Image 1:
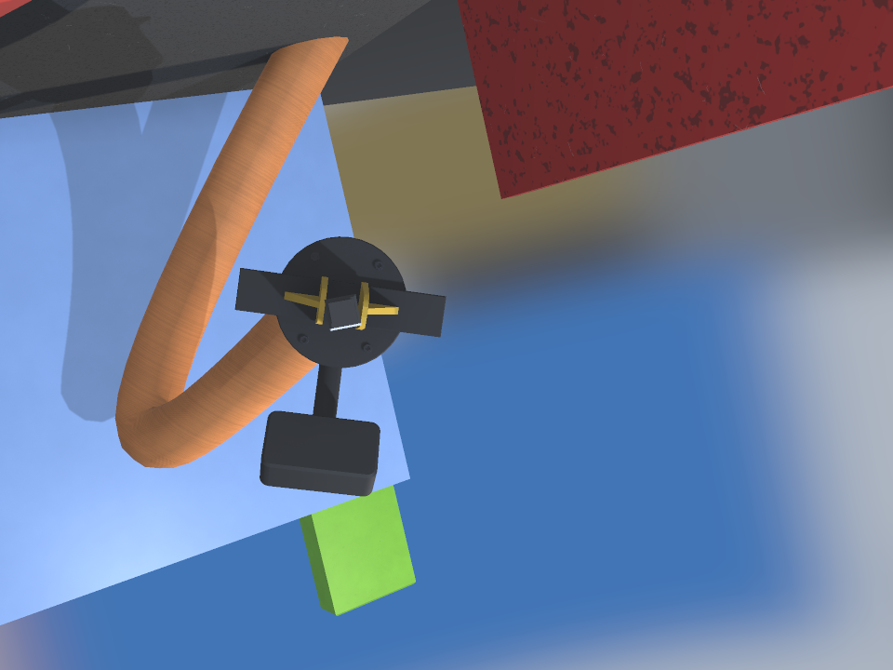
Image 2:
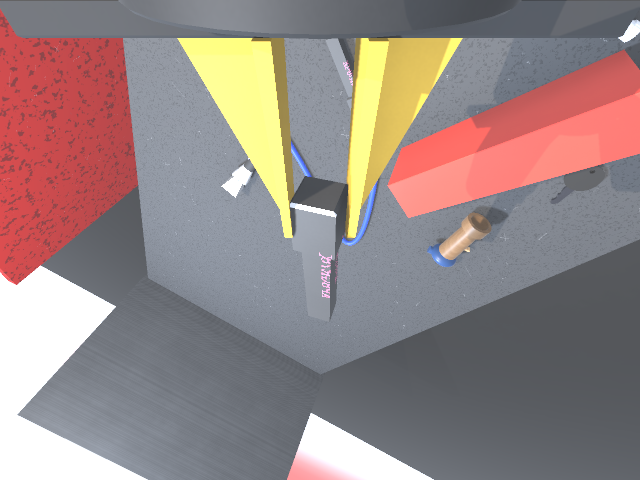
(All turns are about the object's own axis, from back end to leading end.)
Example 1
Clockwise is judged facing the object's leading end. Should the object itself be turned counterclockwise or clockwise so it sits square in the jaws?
Clockwise

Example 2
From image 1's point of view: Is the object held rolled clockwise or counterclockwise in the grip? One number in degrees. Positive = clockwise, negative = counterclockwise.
-18

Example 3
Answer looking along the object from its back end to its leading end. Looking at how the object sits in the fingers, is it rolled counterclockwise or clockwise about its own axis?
Clockwise
